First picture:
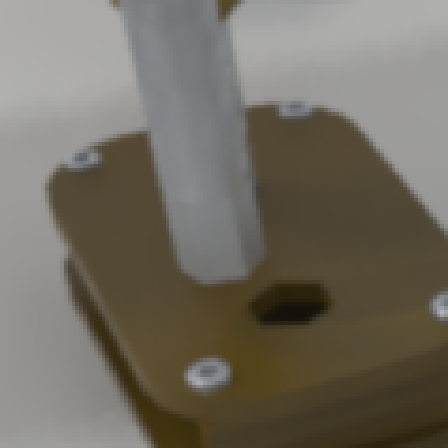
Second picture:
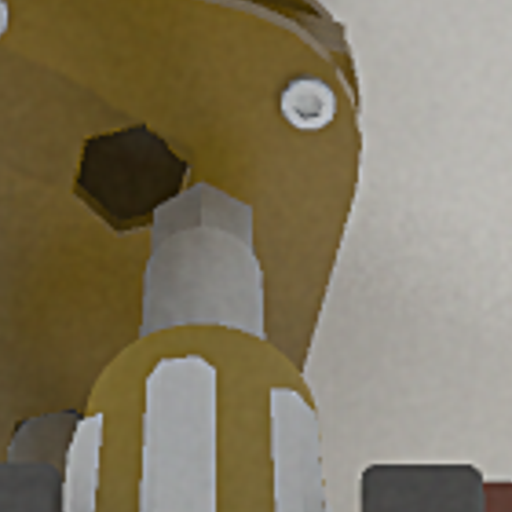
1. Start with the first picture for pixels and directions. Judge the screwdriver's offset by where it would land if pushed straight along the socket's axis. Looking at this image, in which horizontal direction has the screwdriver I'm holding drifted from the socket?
To the left.
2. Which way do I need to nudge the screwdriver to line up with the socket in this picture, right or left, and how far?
Right, 6 mm
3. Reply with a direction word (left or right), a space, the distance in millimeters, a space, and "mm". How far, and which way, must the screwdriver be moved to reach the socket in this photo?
right 6 mm
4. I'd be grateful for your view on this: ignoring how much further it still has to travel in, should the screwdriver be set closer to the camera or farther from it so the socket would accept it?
farther
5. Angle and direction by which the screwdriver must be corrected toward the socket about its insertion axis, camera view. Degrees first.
16° clockwise
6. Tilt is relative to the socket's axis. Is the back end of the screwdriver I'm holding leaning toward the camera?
Yes.
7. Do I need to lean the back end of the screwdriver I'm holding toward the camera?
No.
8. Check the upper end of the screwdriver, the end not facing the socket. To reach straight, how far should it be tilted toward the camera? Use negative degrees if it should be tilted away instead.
-2°
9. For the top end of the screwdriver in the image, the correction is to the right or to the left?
right
